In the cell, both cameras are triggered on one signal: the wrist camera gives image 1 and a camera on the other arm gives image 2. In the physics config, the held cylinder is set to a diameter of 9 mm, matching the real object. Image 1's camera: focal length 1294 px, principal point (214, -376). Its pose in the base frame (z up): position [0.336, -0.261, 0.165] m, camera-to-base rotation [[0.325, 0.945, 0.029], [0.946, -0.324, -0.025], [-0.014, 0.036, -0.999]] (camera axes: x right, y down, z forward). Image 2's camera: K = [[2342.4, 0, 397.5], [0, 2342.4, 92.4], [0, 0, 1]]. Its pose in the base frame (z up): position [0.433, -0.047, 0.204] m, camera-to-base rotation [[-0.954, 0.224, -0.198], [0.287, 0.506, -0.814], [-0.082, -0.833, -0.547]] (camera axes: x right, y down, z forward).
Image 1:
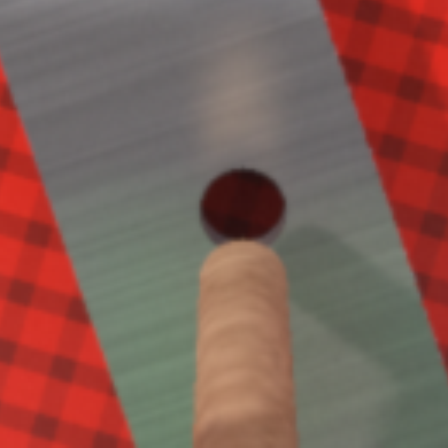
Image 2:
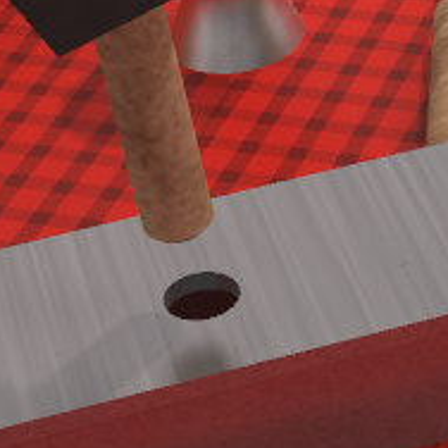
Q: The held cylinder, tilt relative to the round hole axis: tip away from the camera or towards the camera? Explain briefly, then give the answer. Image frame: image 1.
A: If it were straight, the held cylinder would be seen about 29° from end-on
It's seen about 33° from end-on
Its back end leans 33 - 29 = 4° away from the camera, so its tip points towards the camera
Answer: towards
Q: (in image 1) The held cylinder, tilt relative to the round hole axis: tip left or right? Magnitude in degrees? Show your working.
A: Tip at (243, 275)
20 mm back along its center line: (245, 411)
If it were straight, that would be at (245, 397)
The difference has a component of 0.0 px left
At about 11.35 px/mm, that's 0.0 / 11.35 = 0.0 mm
Its back end leans asin(0.0 / 20) = 0° that way
Answer: 0°
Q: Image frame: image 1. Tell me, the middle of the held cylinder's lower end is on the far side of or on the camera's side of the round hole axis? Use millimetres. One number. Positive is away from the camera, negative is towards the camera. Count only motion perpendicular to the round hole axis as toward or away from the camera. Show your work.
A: Image 1: tip at (243, 275), round hole at (243, 211)
Image 2: tip at (180, 226), round hole at (201, 295)
Let g be the gap along the axis, d the offset away from image 1's camera, and s the offset to the right in image 1
s ≈ -0.1 mm
In image 1 it looks 6.0 mm out along the axis: 0.44 g + 0.9 d = 6.0
In image 2 it looks 8.9 mm out along the axis: 0.79 g + 0.12 d - 0.6 s = 8.9
Solving: g = 11.0 mm, d = 1.3 mm
Answer: 1.3
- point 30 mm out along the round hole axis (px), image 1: (245, 376)
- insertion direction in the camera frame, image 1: [0.01, -0.04, 1.00]
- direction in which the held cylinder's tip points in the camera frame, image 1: [0.01, -0.10, 0.99]
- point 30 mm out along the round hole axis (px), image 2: (169, 98)
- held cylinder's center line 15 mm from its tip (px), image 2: (155, 127)
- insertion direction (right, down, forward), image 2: [0.08, 0.83, 0.55]
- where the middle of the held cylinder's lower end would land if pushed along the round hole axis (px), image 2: (191, 295)
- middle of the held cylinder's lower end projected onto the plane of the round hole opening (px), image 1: (242, 222)
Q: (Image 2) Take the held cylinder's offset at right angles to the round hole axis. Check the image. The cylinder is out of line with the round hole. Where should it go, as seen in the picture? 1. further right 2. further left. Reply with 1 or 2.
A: 1
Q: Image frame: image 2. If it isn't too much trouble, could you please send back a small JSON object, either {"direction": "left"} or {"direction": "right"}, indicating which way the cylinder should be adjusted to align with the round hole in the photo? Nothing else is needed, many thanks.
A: {"direction": "right"}
